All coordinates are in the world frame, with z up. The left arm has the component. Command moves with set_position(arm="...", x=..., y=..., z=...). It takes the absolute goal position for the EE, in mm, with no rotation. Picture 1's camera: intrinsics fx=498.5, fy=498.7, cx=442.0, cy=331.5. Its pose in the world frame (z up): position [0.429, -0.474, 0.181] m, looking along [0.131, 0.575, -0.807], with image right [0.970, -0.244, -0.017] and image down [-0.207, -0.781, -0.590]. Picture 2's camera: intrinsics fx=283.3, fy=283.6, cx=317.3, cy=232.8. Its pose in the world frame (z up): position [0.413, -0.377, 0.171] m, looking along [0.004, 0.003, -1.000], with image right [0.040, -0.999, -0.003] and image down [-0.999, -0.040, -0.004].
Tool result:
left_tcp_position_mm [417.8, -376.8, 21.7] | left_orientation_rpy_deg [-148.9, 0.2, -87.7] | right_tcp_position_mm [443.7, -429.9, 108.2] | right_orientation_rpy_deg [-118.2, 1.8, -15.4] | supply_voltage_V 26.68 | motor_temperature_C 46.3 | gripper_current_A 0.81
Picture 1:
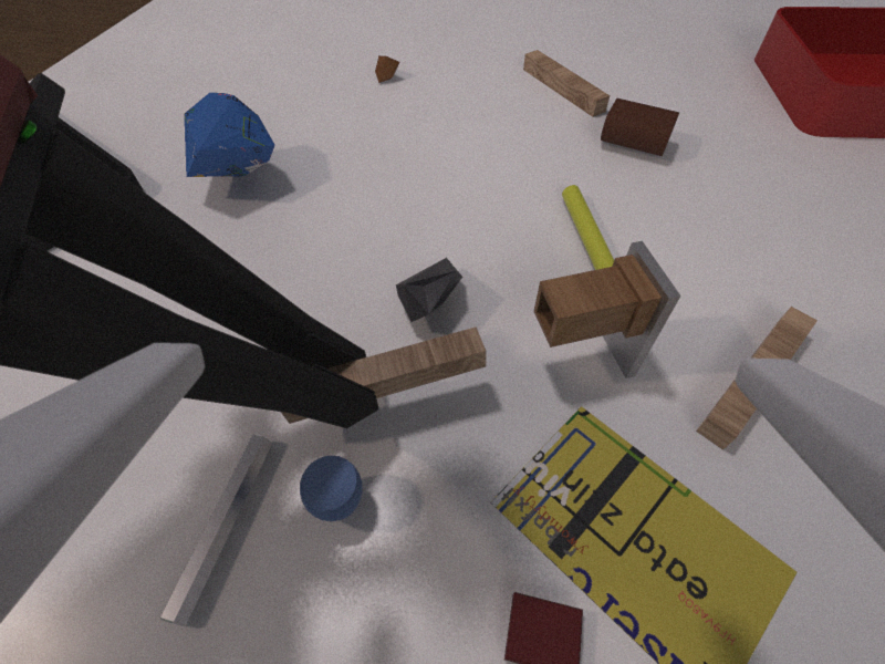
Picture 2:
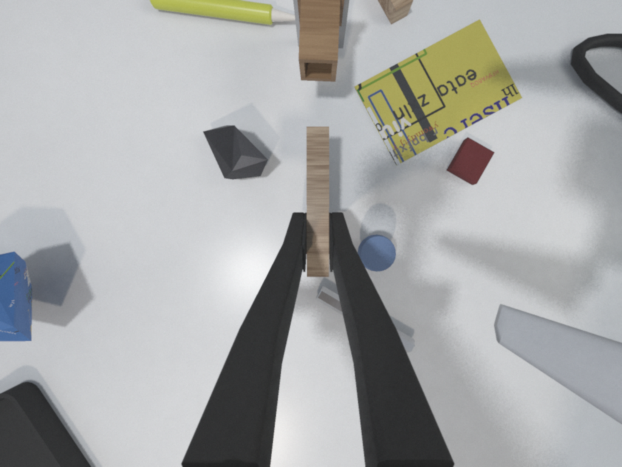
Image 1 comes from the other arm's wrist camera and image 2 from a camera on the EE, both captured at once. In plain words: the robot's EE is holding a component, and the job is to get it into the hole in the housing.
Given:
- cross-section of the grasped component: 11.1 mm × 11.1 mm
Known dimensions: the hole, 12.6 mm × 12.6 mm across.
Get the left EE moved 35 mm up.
set_position(arm="left", x=417.8, y=-376.8, z=56.7)
